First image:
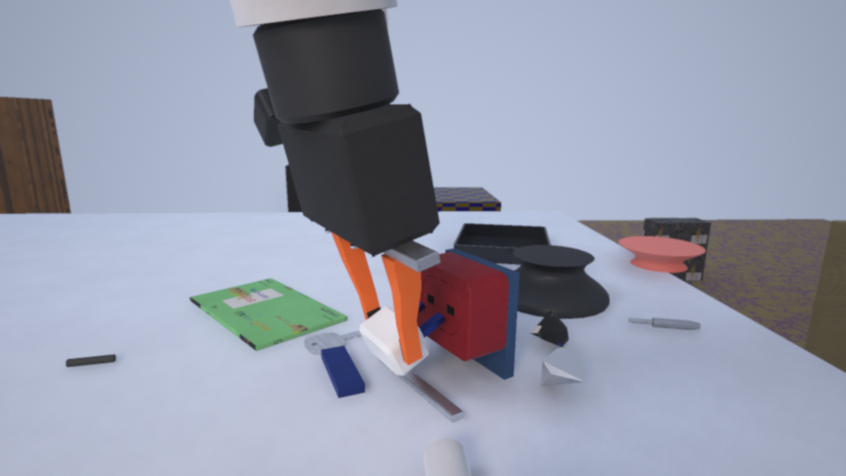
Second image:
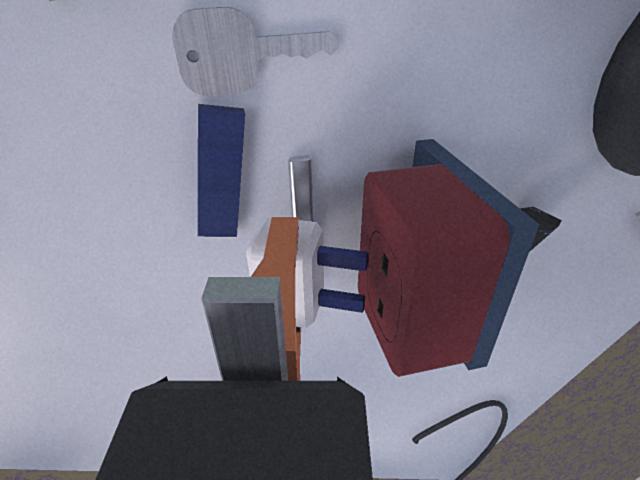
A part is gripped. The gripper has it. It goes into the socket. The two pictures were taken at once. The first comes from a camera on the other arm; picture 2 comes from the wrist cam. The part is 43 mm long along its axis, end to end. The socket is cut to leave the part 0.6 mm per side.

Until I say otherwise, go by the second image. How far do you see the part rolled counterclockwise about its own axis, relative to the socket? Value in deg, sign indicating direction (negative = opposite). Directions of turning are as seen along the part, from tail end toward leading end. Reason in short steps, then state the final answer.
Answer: Across its leading end, its midline runs from (364, 309) to (368, 255)
Matched to the socket, that would run from (364, 310) to (368, 254)
So it's rolled about 2° clockwise
=> -2
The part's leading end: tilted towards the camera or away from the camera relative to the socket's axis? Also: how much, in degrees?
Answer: Towards, 19°
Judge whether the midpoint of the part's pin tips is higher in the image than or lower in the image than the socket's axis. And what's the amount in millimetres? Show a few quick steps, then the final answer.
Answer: Leading end at (366, 283), socket at (382, 286)
Gap along the axis ≈ 5.7 mm
Pushed straight in, it lands at (380, 281)
Its miss has a component of 5.6 px up in the image
Scale that way ≈ 2.64 px/mm
Offset = 5.6 / 2.64 = 2.1 mm
=> Higher, 2.1 mm
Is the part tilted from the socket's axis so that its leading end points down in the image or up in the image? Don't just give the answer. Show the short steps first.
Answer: Leading end at (366, 283)
20 mm back along its center line: (315, 276)
If it were straight, that would be at (314, 292)
The difference has a component of 15.9 px up in the image
At about 2.64 px/mm, that's 15.9 / 2.64 = 6.0 mm
Its tail end leans asin(6.0 / 20) = 17° that way, so its leading end points down in the image
=> Down
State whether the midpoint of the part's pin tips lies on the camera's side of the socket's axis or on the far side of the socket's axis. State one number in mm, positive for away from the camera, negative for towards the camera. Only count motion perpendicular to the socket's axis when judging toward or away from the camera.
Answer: 1.2
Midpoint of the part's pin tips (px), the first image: (432, 309)
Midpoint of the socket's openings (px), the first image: (440, 304)
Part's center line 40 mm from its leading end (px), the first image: (381, 349)
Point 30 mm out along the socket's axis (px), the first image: (398, 314)
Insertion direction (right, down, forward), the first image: [0.84, -0.13, 0.53]
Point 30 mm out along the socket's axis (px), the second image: (305, 299)
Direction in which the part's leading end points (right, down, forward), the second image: [0.98, 0.12, -0.18]
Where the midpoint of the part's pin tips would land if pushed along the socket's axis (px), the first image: (439, 307)
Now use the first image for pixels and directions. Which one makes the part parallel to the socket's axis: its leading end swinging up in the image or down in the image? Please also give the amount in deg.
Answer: Down, 23°
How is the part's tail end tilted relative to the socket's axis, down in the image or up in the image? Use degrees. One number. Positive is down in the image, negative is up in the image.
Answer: 23
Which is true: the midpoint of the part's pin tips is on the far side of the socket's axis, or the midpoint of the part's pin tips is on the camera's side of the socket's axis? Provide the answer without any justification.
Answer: Far side
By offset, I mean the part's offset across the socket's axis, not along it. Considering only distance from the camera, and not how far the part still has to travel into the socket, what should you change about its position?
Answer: Move it closer to the camera
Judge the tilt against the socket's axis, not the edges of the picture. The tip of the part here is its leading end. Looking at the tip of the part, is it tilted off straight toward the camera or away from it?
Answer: Toward
